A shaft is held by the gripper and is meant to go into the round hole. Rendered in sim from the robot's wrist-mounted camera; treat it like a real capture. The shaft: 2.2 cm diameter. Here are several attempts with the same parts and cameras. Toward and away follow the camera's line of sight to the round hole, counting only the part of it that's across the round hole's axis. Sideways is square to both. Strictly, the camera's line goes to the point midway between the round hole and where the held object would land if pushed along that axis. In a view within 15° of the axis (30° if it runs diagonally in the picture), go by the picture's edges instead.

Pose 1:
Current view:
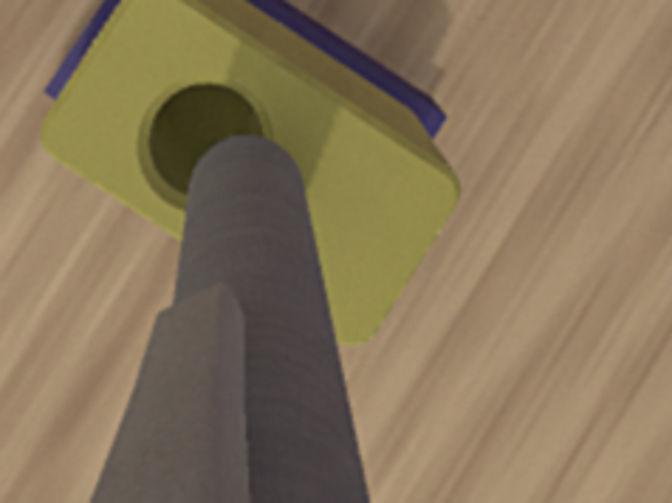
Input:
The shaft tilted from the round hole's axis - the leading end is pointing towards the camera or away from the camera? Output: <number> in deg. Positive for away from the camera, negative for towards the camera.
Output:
1.9
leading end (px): (246, 194)

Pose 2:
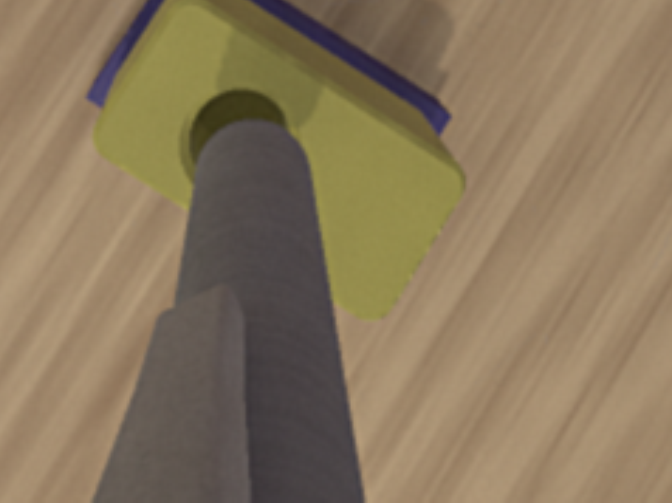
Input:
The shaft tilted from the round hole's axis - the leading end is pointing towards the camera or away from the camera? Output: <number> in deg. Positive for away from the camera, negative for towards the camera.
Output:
-0.8
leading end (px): (253, 177)

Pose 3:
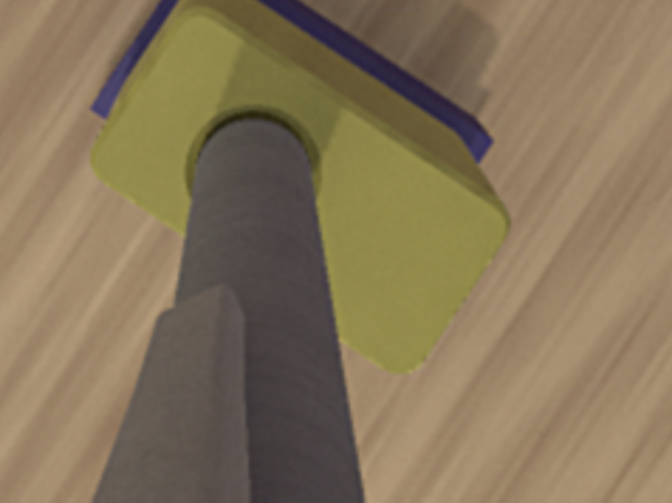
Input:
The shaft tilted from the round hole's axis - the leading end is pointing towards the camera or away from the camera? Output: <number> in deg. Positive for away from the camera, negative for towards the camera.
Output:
0.0
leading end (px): (253, 177)

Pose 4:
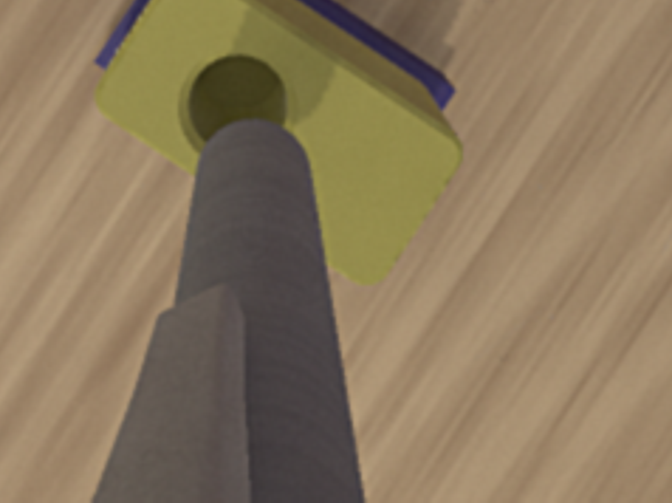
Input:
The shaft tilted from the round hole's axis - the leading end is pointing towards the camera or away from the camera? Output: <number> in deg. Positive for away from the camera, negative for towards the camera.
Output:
-0.1
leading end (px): (253, 177)

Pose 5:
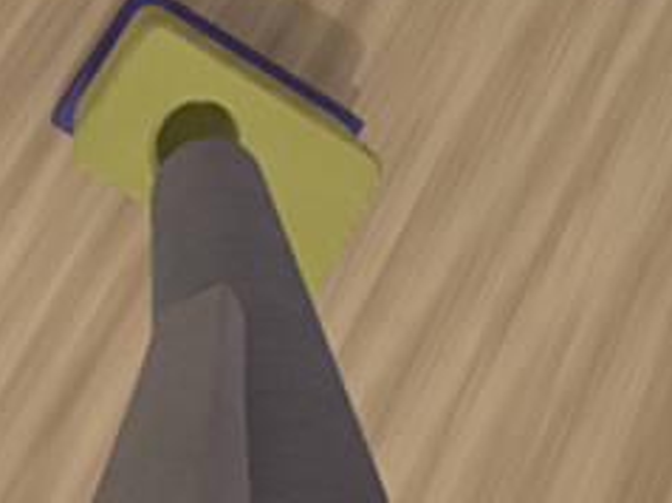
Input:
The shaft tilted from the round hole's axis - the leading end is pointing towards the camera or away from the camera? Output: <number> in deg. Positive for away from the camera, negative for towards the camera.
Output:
-1.0
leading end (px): (209, 197)

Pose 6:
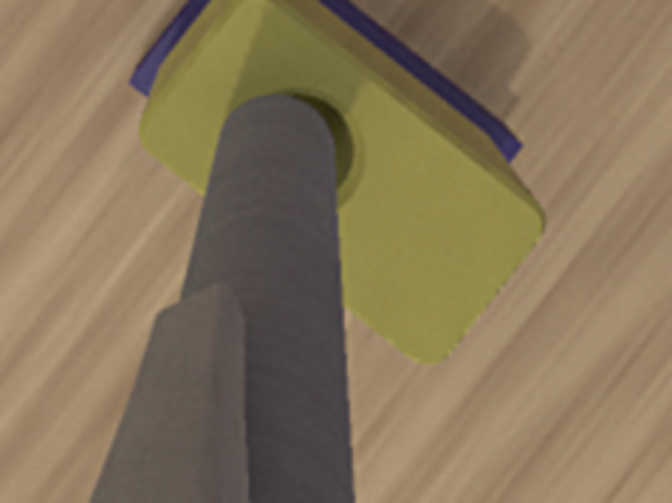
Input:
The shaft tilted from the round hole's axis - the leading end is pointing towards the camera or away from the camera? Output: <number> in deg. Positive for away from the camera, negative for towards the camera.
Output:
-4.9
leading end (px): (275, 150)

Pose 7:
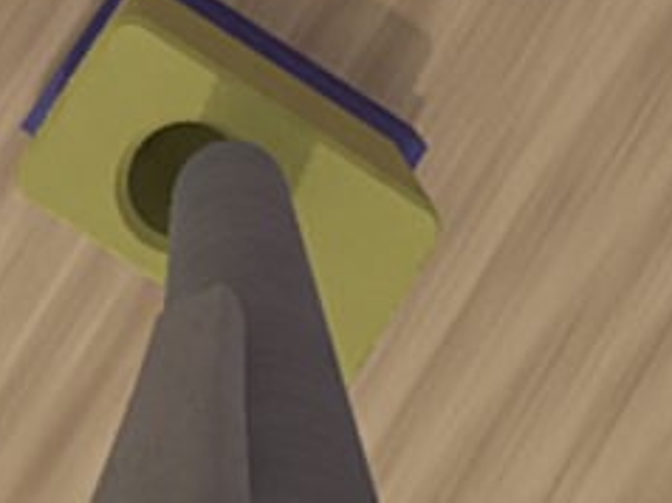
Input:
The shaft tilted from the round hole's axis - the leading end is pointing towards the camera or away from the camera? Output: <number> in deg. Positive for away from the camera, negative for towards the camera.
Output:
2.1
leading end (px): (230, 199)

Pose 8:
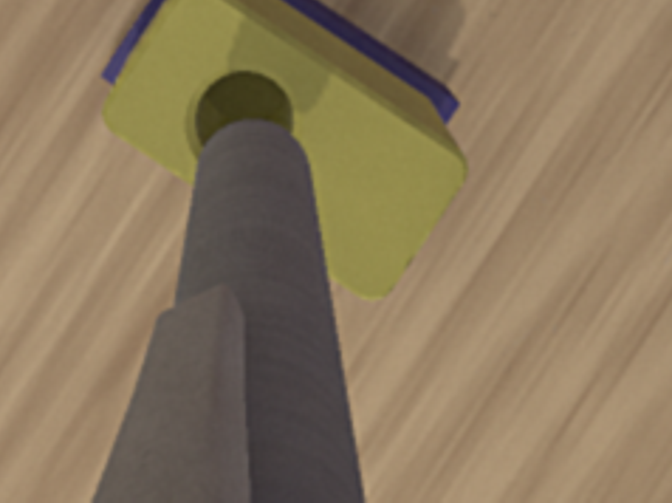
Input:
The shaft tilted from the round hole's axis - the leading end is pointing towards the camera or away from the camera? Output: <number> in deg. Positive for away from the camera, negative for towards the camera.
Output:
0.0
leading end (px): (253, 177)
